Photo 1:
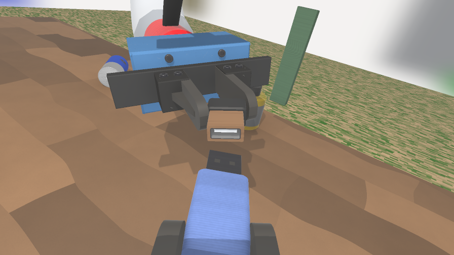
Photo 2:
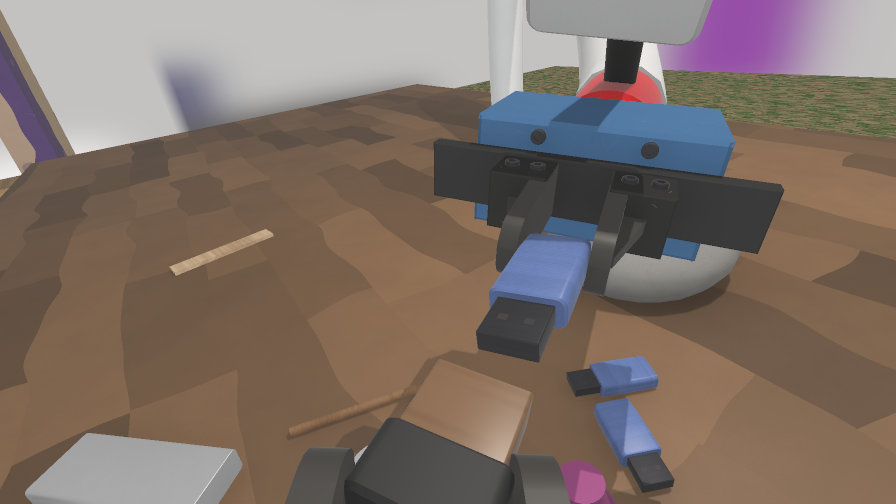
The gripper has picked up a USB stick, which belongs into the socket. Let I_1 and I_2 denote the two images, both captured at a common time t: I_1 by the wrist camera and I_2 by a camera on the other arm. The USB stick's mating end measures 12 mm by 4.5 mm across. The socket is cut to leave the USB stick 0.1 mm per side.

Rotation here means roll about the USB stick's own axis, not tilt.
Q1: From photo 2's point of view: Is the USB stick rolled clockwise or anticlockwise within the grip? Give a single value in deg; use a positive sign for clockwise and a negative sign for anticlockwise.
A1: -8
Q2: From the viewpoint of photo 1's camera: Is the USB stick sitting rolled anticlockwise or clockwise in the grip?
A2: clockwise
